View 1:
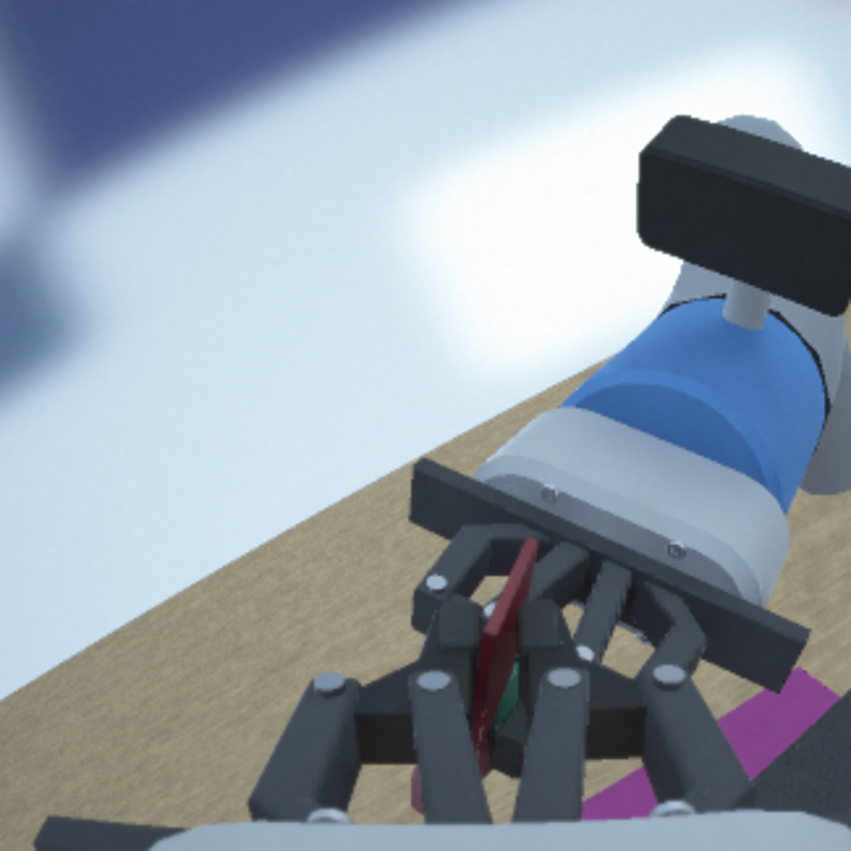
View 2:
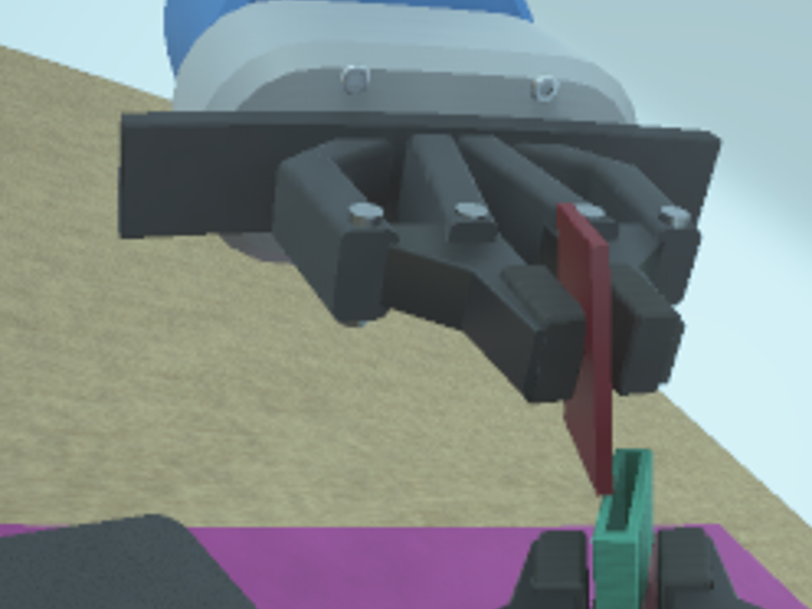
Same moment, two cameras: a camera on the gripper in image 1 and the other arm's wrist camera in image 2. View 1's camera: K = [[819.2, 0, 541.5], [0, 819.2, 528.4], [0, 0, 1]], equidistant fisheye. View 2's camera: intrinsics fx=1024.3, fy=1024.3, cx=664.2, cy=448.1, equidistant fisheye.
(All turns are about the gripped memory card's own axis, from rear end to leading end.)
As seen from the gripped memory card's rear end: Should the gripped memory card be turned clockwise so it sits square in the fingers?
no
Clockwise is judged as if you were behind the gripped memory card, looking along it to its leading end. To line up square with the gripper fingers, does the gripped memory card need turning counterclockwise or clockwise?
counterclockwise
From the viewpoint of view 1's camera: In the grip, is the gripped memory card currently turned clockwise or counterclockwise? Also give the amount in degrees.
clockwise, 18 deg
